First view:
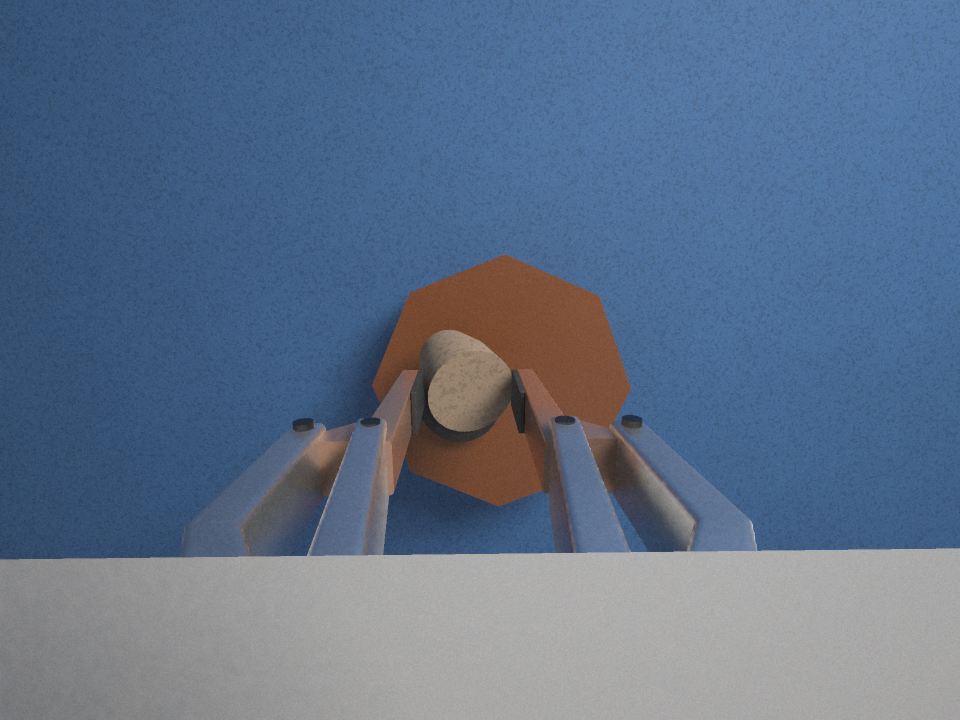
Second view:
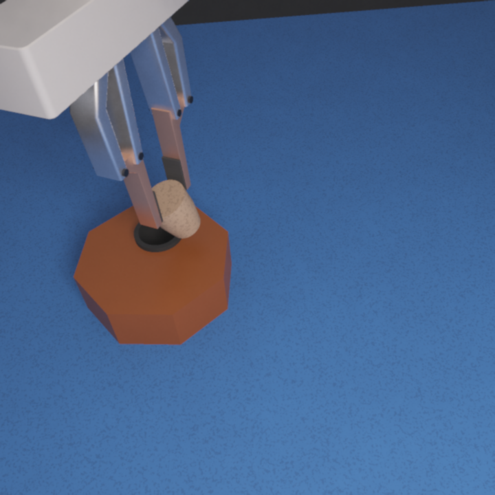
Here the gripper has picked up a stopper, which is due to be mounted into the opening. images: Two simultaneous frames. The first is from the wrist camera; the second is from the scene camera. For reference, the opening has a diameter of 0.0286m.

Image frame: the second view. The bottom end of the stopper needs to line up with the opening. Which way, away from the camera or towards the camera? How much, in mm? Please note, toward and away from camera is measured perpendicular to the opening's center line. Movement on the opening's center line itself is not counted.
Away, 10 mm
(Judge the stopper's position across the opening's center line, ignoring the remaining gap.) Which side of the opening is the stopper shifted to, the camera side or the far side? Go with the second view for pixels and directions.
The camera side, 10 mm.
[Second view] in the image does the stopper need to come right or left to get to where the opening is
left
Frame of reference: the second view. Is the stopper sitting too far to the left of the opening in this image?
No
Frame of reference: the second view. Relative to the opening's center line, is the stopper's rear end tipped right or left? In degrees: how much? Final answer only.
Left, 20.0°
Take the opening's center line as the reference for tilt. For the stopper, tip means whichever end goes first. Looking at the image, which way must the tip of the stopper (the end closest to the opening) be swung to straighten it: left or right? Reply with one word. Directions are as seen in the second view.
left
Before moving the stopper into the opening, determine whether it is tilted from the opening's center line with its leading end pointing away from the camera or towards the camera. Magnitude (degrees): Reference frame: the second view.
Away, 6.0°
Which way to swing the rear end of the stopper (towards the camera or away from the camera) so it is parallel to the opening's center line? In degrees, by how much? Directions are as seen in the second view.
Away, 6.0°
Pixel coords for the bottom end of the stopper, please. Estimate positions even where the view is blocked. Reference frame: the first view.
(446, 356)
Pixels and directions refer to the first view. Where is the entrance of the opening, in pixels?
(459, 402)
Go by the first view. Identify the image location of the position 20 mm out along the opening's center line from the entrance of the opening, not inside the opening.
(458, 417)
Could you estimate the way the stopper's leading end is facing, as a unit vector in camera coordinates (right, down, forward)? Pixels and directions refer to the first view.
[-0.30, -0.38, 0.87]
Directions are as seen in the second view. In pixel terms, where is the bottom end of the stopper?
(186, 224)
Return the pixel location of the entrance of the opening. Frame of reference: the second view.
(158, 230)
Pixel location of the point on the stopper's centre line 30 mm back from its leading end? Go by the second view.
(165, 201)
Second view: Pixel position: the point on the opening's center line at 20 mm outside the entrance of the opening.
(153, 210)
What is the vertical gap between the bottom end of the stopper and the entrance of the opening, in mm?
9 mm
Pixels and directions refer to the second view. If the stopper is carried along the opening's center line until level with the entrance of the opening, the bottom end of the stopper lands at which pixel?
(188, 234)
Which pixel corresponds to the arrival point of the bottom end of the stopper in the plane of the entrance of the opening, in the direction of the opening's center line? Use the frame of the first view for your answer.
(447, 351)
